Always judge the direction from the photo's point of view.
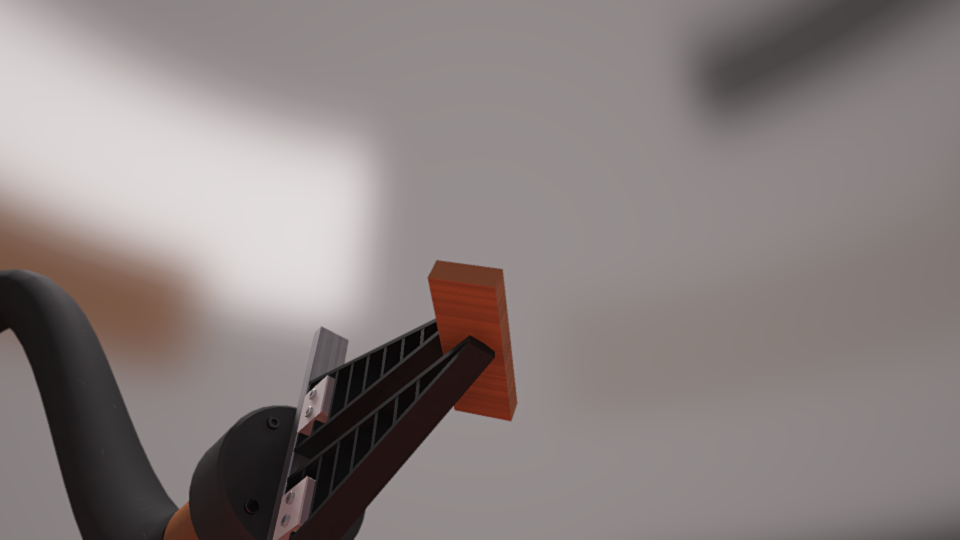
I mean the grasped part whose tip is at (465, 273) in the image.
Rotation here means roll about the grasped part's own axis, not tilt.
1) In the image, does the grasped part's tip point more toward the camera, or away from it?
Toward
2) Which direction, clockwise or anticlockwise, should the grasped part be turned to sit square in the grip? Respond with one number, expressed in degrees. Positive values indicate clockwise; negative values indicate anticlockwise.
-17
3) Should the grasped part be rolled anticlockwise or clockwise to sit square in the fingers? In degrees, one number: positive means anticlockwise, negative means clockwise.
17
